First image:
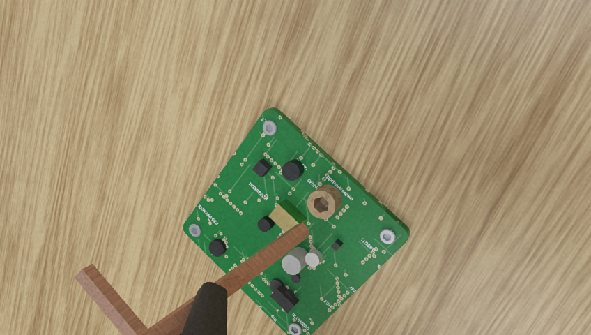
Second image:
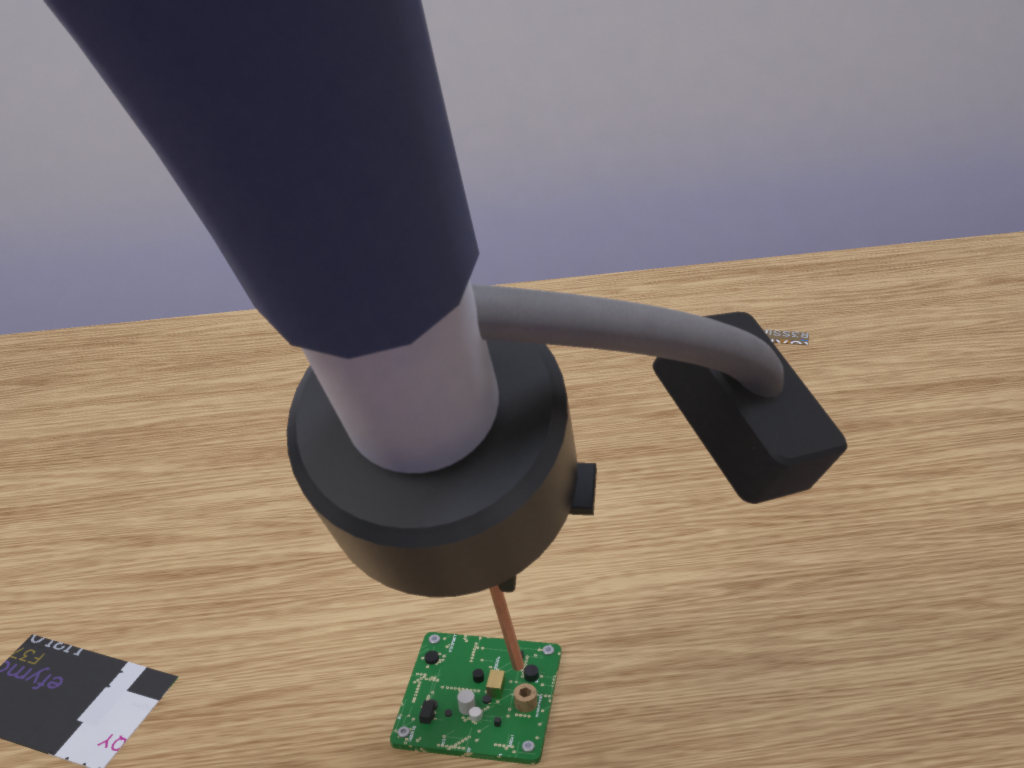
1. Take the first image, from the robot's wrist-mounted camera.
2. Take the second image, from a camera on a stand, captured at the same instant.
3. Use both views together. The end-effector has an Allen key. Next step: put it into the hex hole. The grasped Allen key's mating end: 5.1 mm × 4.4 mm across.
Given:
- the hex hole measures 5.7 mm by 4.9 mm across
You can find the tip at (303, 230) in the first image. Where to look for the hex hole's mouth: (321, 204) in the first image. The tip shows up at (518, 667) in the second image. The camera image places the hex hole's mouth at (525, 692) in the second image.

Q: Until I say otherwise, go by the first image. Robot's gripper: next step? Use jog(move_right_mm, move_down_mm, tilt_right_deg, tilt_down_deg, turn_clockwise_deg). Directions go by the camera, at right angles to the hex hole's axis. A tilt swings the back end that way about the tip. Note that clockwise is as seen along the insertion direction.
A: jog(-0.9, -2.3, 11, -5, 2)
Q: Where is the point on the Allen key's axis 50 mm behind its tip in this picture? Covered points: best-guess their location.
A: (179, 320)
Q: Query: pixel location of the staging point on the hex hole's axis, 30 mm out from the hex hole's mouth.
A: (282, 237)
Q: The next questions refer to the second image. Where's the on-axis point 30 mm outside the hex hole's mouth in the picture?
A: (521, 642)
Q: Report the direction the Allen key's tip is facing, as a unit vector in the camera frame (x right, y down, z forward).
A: [0.23, 0.88, 0.42]
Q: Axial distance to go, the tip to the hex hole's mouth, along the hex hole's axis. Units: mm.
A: 17.2 mm
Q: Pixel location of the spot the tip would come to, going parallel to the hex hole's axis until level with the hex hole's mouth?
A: (521, 695)
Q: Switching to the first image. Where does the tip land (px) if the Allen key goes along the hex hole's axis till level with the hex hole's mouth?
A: (323, 211)
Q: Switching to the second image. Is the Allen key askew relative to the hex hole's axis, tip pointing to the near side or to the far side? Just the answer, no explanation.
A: near side
